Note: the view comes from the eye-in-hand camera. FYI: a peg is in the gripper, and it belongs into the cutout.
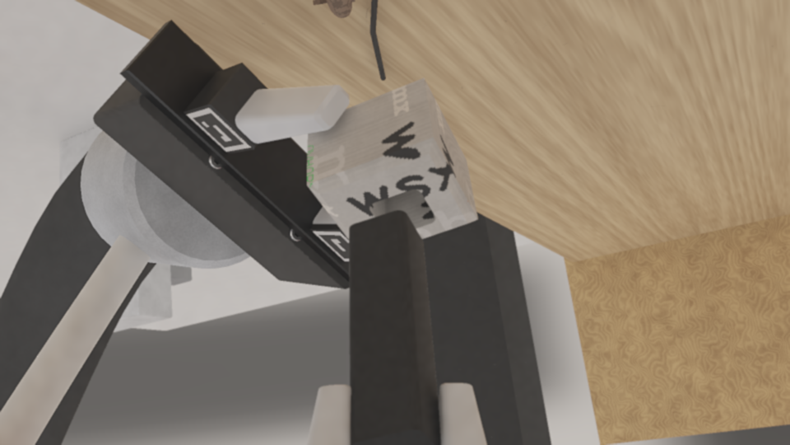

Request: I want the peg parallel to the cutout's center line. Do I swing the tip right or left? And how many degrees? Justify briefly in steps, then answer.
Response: Tip at [386, 236]
30 mm back along its center line: [393, 362]
If it were straight, that would be at [396, 362]
The difference has a component of 3.8 px left
At about 5.62 px/mm, that's 3.8 / 5.62 = 0.7 mm
Its rear end leans asin(0.7 / 30) = 1° that way, so its tip points right
=> Left, 1°
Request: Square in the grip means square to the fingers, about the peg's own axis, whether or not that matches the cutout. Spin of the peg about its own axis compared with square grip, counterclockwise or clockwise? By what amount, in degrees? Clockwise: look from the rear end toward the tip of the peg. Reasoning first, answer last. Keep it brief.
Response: Across its tip, its midline runs from [358, 244] to [415, 227]
Square in the fingers, that would run from [355, 237] to [417, 234]
So it's rolled about 22° counterclockwise
=> Counterclockwise, 22°
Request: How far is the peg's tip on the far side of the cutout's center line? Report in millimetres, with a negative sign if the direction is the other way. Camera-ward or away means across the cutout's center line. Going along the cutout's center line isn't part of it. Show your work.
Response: Tip at [386, 236], cutout at [403, 213]
Gap along the axis ≈ 18.1 mm
Pushed straight in, it lands at [381, 174]
Its miss has a component of 40.7 px closer to the camera
Scale that way ≈ 3.08 px/mm
Offset = 40.7 / 3.08 = 13.2 mm
=> -13.2
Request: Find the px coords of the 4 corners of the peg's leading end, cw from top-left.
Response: [345, 226], [403, 207], [426, 245], [371, 261]
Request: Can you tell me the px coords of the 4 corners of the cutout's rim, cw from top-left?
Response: [366, 205], [417, 187], [438, 221], [389, 237]
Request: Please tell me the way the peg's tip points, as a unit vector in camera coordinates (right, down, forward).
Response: [-0.05, -0.74, 0.67]
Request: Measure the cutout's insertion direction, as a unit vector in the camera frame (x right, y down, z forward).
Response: [-0.07, -0.74, 0.67]
